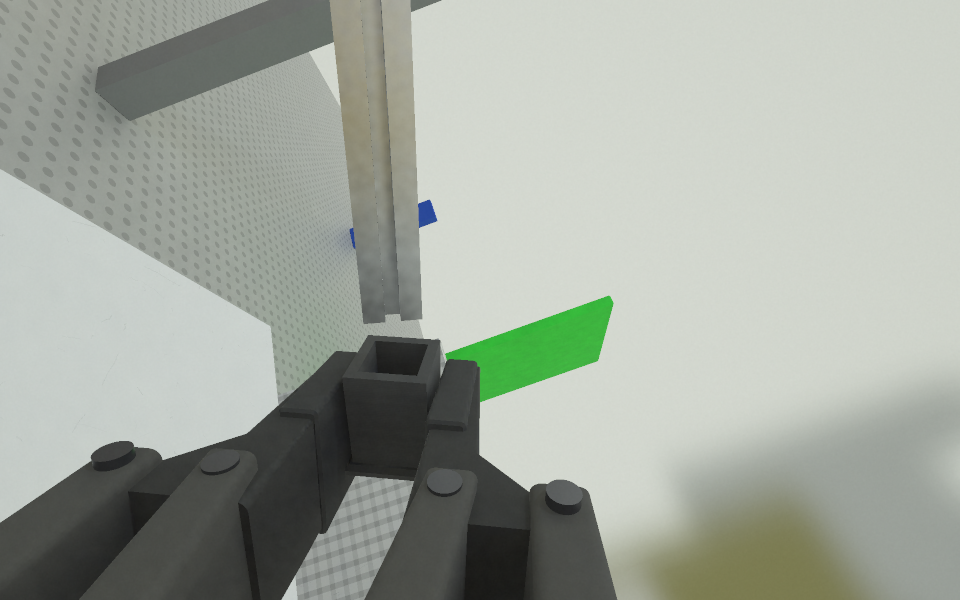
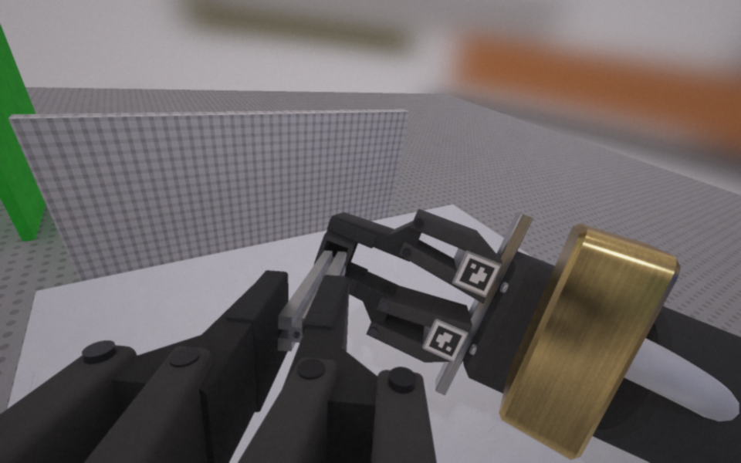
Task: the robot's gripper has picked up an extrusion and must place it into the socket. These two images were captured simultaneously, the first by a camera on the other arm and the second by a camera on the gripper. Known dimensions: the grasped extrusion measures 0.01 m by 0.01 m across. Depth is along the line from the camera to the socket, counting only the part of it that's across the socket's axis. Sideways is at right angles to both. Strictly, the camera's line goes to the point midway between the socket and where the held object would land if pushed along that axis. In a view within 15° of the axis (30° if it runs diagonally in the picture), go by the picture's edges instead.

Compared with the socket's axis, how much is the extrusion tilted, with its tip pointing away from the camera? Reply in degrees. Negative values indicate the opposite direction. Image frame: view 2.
0

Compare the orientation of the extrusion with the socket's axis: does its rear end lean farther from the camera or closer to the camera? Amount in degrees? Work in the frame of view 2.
0 degrees

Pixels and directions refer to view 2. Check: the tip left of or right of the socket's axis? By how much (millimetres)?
Right, 2.1 mm

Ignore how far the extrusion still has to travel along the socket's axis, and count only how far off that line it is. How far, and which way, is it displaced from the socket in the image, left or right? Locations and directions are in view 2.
2.1 mm right

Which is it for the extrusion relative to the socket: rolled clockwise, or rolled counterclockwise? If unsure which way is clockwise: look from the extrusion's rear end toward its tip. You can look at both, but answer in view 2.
Counterclockwise

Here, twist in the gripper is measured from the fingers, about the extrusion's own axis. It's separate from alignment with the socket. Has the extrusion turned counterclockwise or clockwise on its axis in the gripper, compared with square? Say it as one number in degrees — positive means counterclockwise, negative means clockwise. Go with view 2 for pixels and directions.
0
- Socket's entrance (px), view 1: (394, 357)
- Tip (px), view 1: (392, 308)
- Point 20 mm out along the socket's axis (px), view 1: (389, 262)
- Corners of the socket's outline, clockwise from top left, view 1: (375, 340), (428, 344), (417, 375), (357, 371)
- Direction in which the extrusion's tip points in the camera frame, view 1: [-0.02, 0.90, 0.44]
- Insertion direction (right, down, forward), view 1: [-0.03, 0.90, 0.43]
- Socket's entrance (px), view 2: (333, 254)
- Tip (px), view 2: (334, 261)
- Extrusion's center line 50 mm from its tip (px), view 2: (310, 308)
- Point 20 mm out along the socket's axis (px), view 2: (326, 266)
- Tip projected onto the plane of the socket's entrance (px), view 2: (338, 255)
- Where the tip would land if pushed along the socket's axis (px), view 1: (395, 363)

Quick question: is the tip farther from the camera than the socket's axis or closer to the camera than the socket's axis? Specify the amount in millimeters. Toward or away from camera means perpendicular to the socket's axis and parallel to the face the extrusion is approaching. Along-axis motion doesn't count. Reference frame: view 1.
Closer, 2.3 mm
